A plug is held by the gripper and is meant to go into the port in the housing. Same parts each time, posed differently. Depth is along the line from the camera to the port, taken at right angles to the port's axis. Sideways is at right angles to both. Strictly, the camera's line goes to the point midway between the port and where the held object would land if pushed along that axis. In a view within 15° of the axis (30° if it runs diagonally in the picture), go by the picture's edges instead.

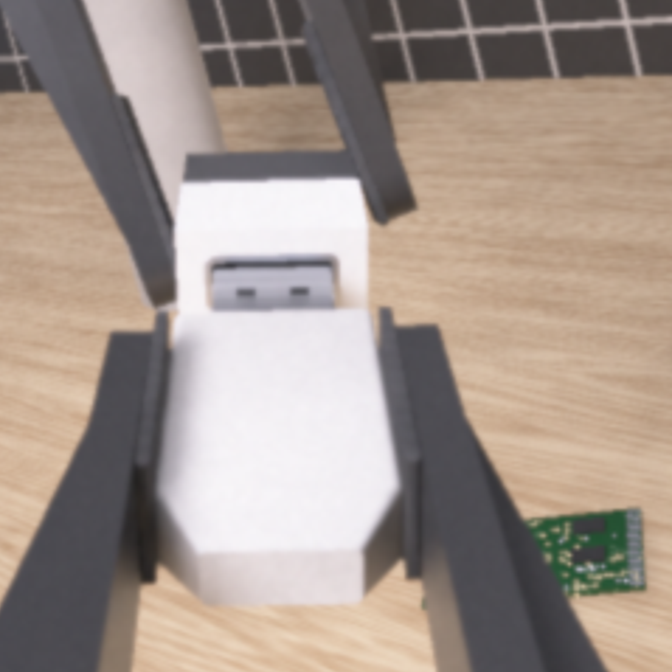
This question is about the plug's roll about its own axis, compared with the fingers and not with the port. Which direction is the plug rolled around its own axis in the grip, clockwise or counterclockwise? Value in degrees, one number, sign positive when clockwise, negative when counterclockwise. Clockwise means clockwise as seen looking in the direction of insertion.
0
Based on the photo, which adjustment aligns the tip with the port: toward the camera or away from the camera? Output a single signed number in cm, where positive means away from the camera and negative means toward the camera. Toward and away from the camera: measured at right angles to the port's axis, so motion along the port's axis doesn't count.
0.00
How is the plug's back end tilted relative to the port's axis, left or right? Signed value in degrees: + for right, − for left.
0
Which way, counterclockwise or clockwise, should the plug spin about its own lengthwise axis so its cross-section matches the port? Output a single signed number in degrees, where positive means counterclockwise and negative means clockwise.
0
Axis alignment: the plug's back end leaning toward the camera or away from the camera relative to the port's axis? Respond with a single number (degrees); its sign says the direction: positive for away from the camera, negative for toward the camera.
0

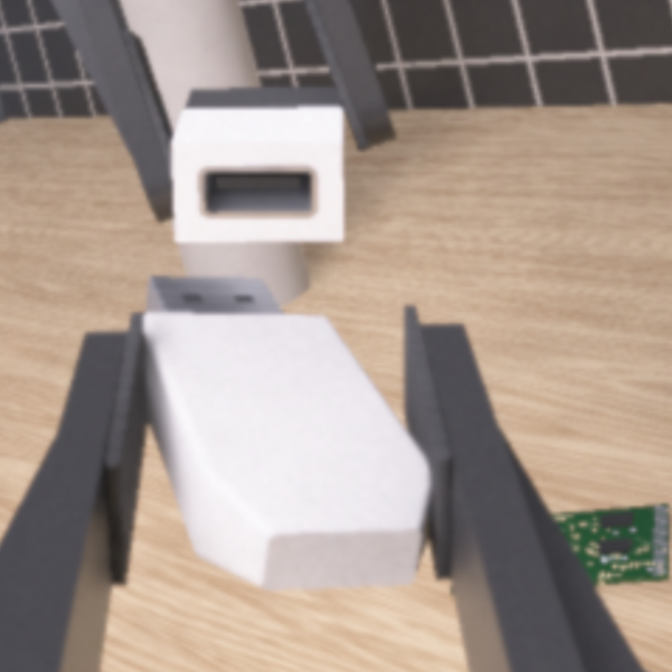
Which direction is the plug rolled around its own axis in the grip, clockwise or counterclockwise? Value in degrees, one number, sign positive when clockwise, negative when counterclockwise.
9
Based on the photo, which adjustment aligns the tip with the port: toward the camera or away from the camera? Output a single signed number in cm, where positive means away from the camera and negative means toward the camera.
-0.43
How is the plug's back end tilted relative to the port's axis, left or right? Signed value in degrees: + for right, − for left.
17
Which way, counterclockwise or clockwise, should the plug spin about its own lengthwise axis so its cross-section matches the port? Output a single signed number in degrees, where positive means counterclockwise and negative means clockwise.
9
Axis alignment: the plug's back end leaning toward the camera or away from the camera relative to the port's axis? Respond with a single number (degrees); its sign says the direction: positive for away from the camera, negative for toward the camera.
-3

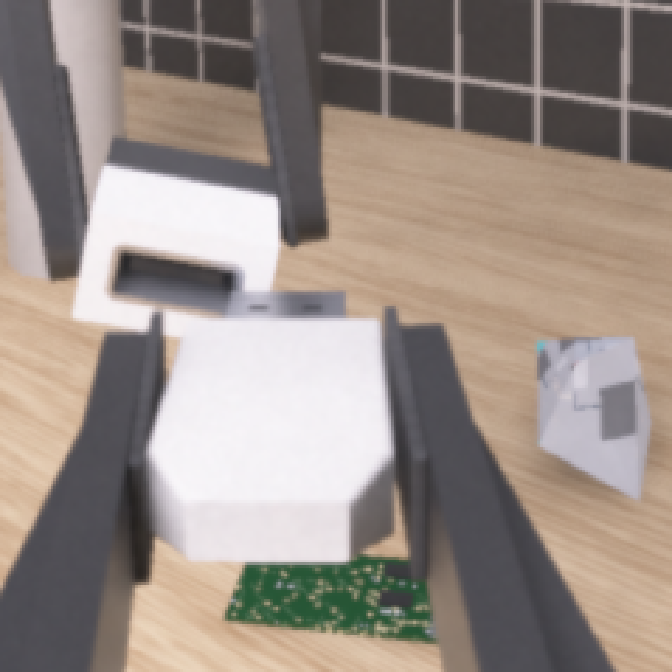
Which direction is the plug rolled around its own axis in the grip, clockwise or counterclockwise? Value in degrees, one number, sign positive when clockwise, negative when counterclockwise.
0
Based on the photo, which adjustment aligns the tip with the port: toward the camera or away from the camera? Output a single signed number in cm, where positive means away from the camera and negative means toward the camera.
-0.20
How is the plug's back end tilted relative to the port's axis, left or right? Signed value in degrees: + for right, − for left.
-3
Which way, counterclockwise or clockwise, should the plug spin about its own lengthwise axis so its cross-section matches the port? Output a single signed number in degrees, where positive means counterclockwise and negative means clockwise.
-13
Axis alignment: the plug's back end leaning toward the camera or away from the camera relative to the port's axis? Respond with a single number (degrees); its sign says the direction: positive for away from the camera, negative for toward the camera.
-8

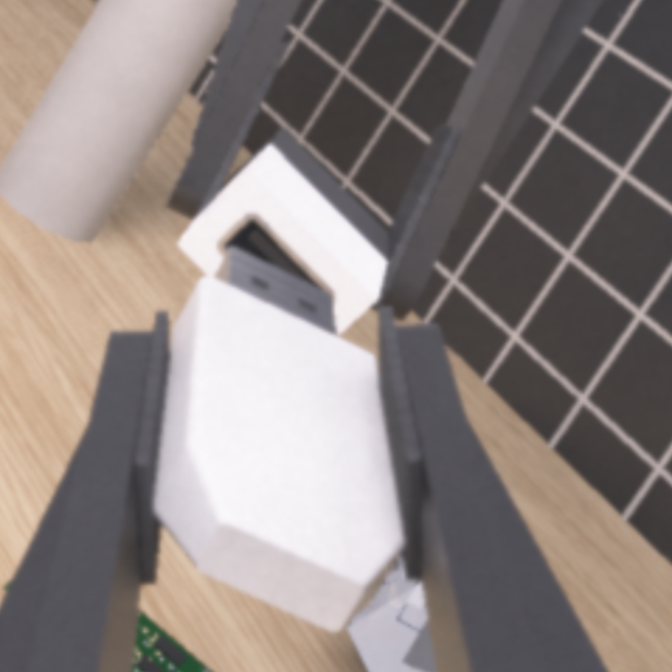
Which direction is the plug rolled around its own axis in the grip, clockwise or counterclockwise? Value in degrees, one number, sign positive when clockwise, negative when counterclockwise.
29
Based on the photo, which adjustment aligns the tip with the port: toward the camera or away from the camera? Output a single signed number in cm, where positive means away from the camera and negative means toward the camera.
0.28
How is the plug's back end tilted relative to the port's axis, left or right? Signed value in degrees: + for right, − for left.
11
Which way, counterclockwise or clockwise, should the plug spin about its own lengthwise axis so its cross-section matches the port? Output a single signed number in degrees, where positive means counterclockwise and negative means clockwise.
-16
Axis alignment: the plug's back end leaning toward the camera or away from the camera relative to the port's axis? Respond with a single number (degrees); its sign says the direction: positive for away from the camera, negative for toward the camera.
2

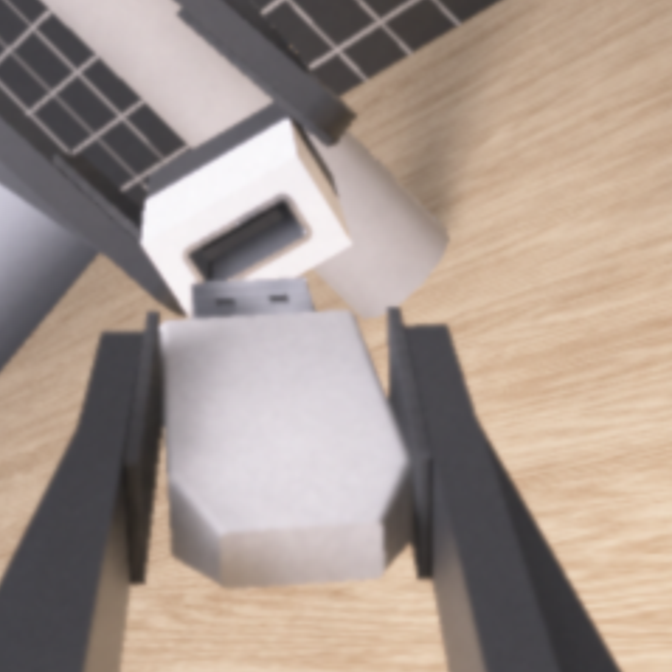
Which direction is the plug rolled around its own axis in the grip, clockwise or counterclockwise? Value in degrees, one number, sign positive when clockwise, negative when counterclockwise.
0
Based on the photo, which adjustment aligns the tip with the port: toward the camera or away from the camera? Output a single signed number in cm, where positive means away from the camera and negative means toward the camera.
-0.17
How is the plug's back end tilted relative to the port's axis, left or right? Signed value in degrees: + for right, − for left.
3
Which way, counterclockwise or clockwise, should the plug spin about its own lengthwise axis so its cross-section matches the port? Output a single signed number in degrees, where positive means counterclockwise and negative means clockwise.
29
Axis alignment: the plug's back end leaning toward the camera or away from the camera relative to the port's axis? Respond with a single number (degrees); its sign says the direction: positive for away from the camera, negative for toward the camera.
-2

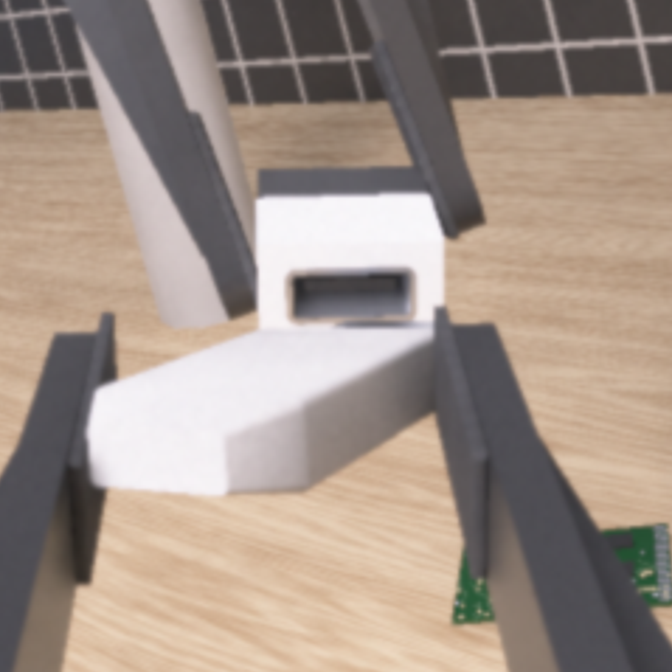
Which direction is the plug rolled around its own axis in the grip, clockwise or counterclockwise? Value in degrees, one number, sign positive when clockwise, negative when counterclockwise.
-3
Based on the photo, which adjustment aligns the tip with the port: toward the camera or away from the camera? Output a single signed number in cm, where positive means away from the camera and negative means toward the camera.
-0.22
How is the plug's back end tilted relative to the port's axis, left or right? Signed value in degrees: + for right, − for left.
-25
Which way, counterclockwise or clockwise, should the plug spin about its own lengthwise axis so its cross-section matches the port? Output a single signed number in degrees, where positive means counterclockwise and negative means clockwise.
-7
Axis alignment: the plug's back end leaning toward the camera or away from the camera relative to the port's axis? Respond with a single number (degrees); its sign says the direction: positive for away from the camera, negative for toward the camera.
-20

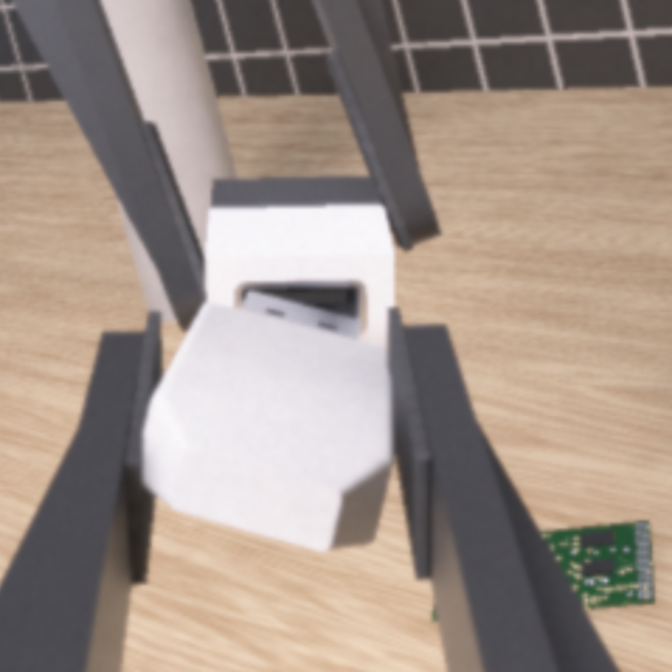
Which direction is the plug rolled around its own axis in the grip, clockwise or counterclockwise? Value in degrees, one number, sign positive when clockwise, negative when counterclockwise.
15
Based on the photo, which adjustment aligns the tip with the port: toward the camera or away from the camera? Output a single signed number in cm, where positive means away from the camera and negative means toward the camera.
0.01
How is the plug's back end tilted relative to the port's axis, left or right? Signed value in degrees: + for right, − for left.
-5
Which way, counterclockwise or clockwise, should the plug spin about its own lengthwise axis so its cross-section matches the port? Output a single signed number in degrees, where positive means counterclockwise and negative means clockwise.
14
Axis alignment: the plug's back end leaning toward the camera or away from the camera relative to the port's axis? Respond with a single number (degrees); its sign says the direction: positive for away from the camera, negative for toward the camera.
-12

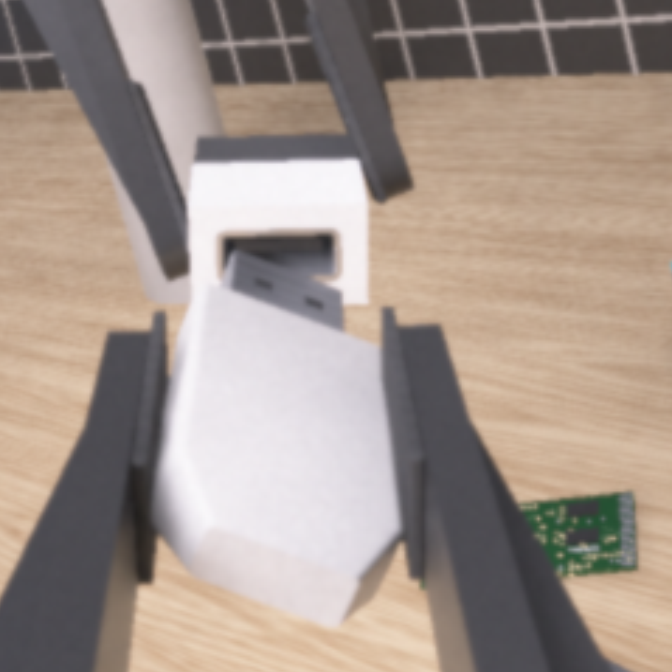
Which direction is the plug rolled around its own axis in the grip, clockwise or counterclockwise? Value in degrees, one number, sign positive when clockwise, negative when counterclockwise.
23
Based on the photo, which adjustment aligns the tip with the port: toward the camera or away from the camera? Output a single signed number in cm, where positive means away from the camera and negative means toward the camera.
0.18
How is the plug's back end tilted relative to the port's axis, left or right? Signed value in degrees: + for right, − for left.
-2
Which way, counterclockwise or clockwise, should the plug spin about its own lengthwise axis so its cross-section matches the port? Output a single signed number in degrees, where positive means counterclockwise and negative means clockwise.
23
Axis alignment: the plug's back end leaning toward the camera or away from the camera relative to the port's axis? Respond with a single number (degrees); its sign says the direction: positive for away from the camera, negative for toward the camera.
0
